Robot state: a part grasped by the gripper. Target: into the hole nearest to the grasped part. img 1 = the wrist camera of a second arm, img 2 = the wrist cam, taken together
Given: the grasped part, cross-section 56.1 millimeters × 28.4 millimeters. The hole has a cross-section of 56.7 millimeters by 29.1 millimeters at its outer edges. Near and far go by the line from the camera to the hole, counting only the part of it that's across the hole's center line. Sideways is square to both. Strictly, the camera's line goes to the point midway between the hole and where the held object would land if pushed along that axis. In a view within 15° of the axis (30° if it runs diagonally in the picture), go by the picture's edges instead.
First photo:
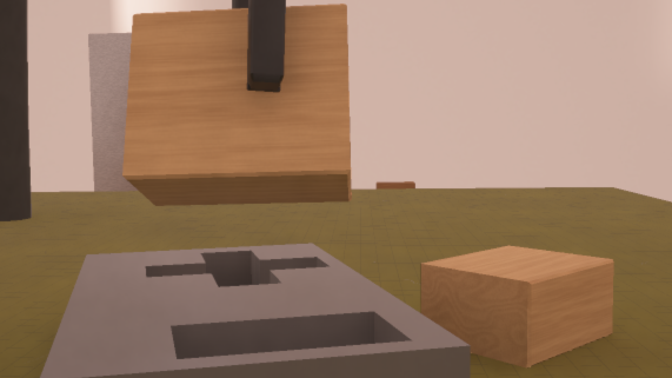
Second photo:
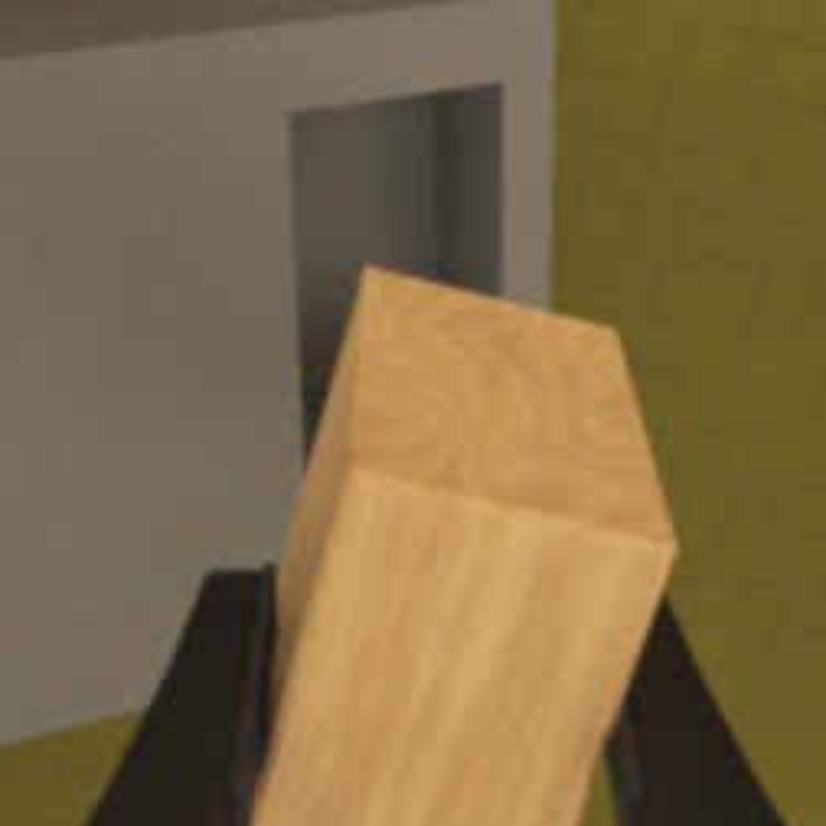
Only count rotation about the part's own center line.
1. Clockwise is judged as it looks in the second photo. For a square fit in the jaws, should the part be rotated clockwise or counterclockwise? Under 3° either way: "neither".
counterclockwise

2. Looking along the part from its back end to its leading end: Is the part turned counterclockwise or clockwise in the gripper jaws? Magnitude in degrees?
15° clockwise

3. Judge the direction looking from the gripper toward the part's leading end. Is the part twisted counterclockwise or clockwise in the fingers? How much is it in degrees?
15° clockwise

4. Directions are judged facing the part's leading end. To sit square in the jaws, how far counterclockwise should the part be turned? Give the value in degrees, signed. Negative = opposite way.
-15
